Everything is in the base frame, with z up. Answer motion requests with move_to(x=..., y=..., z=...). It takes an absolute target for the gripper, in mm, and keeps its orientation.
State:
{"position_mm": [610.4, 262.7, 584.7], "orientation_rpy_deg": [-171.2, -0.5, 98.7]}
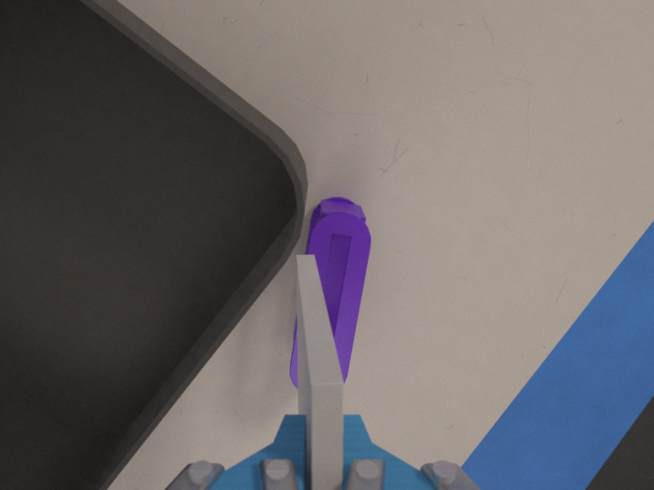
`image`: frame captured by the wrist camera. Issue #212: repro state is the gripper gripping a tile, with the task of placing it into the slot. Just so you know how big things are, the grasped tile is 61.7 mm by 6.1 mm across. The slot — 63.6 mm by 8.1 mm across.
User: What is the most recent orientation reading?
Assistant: [-171.2, -0.5, 98.7]
